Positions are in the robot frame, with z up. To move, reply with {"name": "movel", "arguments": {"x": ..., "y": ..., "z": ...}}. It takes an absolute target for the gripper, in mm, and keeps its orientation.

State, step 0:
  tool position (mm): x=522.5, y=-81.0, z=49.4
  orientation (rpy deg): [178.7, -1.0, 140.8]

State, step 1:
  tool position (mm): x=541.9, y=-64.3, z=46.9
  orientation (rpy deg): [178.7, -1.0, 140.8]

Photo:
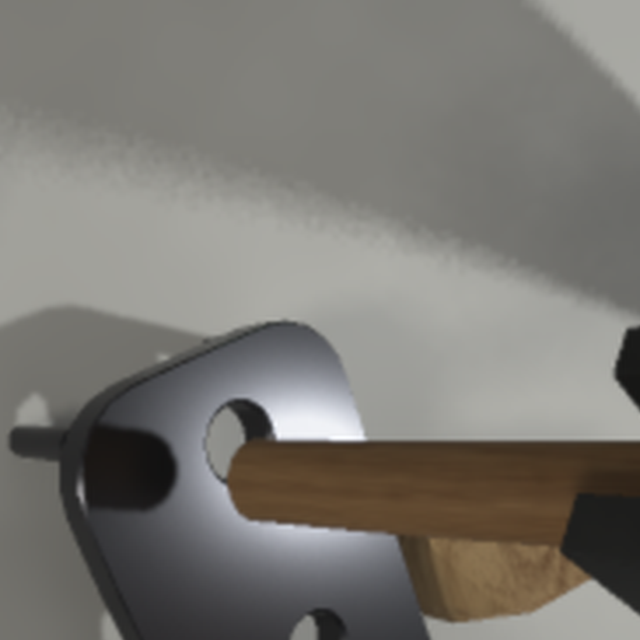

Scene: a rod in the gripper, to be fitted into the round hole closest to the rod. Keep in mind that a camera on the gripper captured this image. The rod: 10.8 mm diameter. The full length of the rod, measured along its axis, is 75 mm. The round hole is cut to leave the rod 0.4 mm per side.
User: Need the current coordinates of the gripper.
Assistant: x=541.9, y=-64.3, z=46.9
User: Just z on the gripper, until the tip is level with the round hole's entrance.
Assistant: {"name": "movel", "arguments": {"x": 541.9, "y": -64.3, "z": 34.6}}
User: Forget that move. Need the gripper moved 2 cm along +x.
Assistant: {"name": "movel", "arguments": {"x": 561.9, "y": -64.3, "z": 46.9}}
